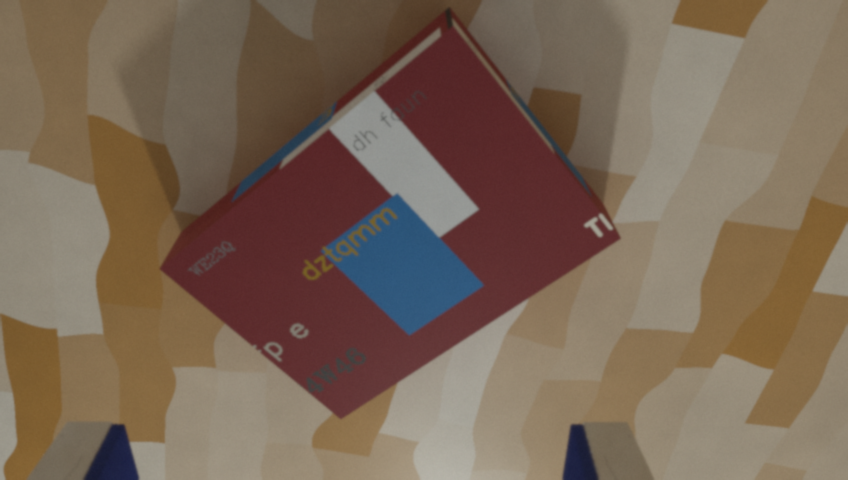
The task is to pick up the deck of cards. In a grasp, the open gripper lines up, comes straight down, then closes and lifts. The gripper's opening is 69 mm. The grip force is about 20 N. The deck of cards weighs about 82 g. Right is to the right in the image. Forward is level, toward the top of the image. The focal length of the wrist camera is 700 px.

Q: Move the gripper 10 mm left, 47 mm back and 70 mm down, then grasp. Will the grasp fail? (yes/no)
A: yes

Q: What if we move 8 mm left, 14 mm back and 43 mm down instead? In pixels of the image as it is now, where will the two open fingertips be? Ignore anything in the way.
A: (178, 348) and (489, 349)
